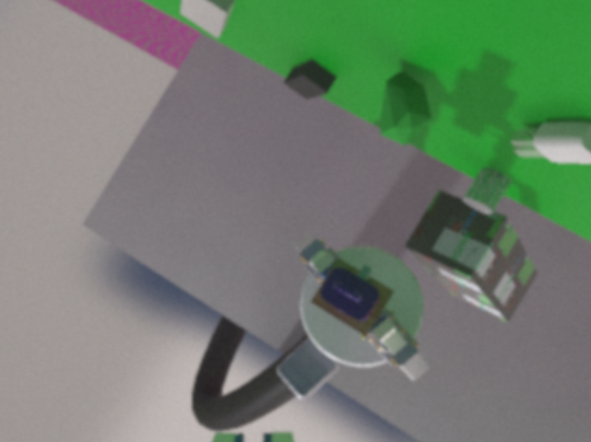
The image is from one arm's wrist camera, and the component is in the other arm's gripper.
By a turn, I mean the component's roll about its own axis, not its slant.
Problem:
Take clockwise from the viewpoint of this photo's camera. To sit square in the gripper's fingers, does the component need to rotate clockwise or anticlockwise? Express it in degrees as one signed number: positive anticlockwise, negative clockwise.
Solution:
-18
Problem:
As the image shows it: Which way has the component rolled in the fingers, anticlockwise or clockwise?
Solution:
Anticlockwise
